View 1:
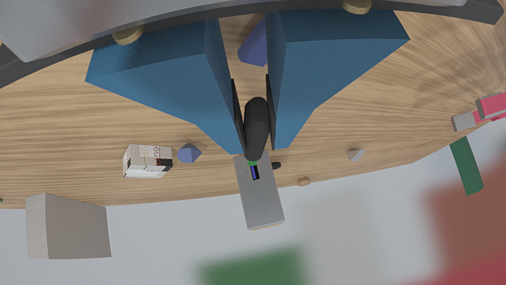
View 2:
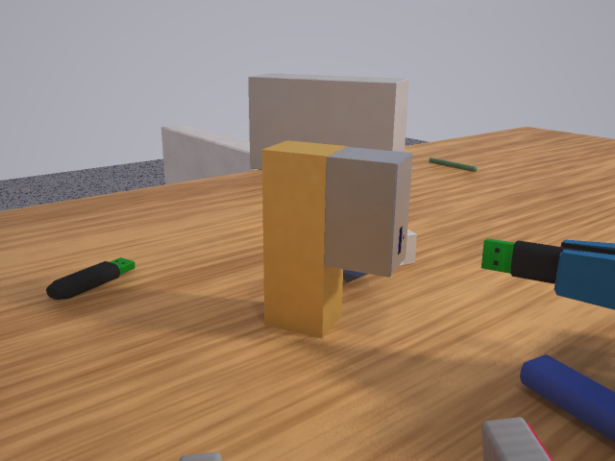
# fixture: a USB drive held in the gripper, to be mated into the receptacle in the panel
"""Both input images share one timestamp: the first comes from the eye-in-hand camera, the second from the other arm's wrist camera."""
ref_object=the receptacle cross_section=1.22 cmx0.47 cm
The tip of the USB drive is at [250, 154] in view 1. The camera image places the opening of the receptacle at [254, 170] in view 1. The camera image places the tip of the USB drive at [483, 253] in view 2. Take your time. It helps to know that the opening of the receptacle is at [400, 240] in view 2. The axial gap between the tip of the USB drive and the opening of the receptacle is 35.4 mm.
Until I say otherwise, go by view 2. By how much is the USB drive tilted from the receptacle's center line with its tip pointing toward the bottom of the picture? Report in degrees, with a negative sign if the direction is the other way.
-1
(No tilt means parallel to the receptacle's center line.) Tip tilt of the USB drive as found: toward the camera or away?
As found, the tip is tilted 7° away from the camera.
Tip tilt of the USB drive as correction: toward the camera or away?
As correction, the tip should be tilted 7° toward the camera.
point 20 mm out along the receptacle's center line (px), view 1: [252, 162]
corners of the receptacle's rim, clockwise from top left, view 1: [249, 163], [256, 161], [260, 179], [253, 180]
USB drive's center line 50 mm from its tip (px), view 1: [258, 109]
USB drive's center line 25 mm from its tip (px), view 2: [548, 263]
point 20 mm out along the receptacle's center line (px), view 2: [446, 247]
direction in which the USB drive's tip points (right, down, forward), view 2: [-0.86, -0.15, 0.50]
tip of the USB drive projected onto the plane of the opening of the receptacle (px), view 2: [400, 240]
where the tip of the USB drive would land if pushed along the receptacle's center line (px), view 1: [254, 171]
